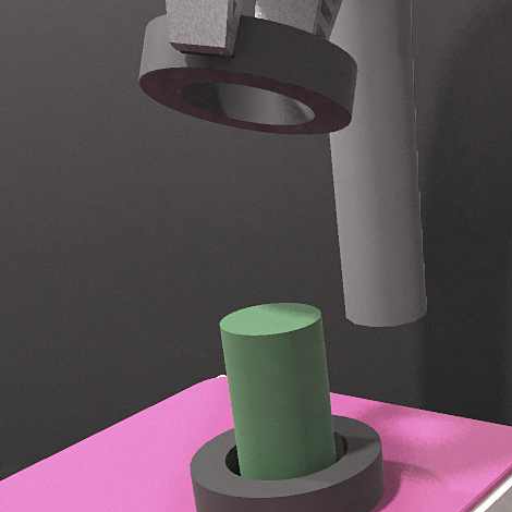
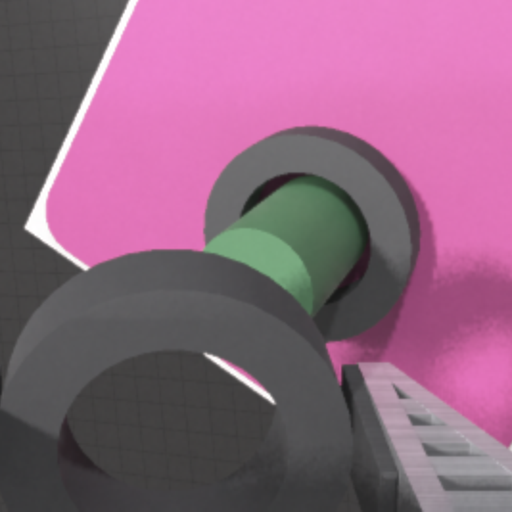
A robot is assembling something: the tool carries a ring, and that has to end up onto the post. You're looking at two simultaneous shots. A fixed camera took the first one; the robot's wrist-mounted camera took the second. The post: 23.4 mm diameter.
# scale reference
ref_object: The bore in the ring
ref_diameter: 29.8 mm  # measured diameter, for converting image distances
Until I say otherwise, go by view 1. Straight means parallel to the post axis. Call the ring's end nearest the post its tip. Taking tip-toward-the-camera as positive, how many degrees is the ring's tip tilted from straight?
22 degrees
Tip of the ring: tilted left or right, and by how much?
Left by 14°
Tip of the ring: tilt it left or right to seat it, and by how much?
Right by 14°
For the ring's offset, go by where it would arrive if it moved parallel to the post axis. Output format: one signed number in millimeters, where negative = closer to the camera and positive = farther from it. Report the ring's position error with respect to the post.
4
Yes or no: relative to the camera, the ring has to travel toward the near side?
Yes
